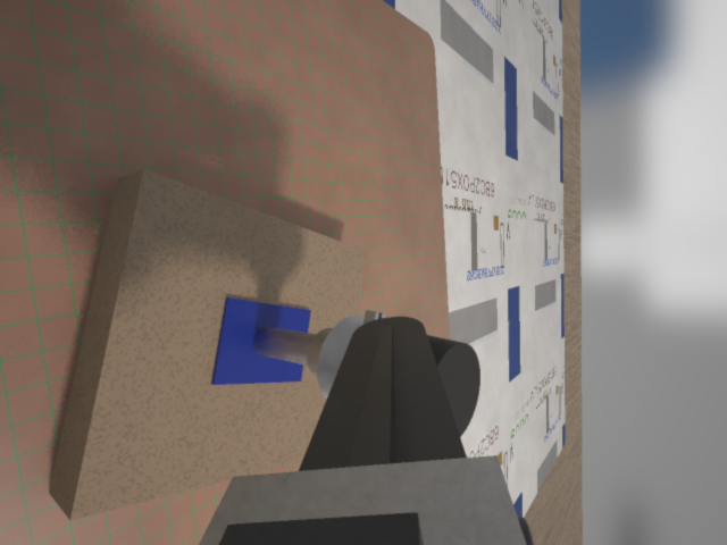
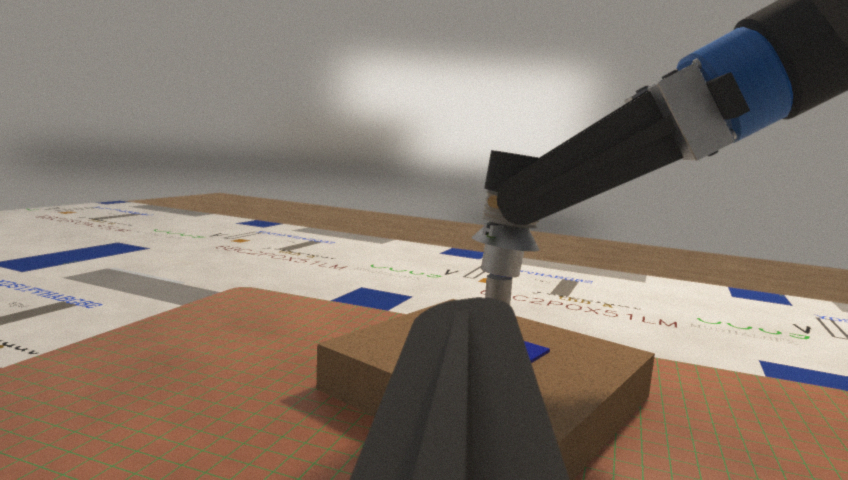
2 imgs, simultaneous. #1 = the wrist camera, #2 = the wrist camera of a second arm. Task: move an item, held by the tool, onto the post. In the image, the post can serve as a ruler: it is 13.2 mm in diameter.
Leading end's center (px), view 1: (325, 352)
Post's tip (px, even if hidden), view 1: (321, 351)
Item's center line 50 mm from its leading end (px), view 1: (429, 385)
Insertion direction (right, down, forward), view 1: [-0.78, -0.01, 0.63]
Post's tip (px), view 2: (499, 276)
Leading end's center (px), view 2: (499, 272)
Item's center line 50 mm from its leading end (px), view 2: (518, 174)
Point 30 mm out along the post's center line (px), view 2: (504, 218)
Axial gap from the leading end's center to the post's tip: 2.4 mm
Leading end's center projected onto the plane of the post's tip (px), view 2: (499, 276)
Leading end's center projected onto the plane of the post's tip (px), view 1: (321, 351)
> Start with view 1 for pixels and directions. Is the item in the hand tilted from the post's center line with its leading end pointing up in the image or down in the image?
Up
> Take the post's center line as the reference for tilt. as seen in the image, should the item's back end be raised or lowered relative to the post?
it should be raised.
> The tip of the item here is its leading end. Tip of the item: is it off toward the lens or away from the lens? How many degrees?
Away from the lens, 4°
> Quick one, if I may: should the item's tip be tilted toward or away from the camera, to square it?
Toward
